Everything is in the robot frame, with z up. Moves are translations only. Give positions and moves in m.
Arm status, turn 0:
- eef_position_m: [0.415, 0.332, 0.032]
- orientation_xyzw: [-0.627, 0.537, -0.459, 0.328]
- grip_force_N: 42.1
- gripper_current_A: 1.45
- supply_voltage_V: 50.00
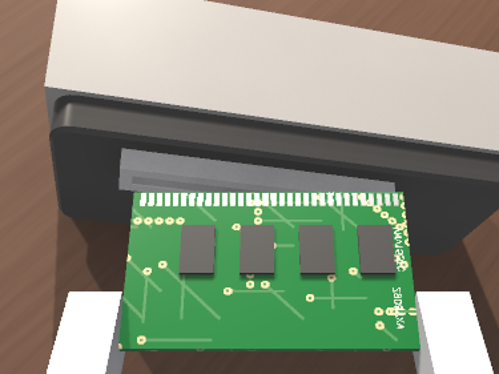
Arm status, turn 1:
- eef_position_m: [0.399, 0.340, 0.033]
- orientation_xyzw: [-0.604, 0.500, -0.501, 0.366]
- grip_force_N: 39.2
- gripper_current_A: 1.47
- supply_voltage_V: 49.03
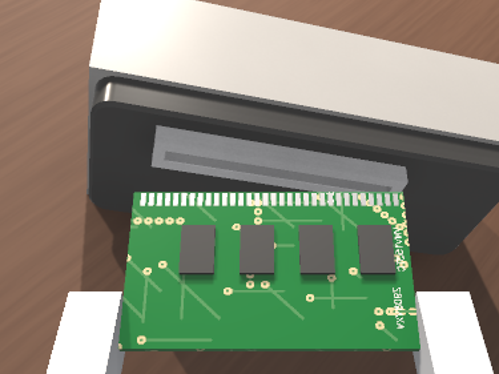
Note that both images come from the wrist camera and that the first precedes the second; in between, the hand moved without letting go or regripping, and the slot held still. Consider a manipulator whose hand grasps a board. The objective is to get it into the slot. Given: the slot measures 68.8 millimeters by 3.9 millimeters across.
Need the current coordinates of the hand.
[0.399, 0.340, 0.033]
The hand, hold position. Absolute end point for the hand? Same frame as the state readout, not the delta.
[0.399, 0.340, 0.033]
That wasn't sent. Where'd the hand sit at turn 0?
[0.415, 0.332, 0.032]
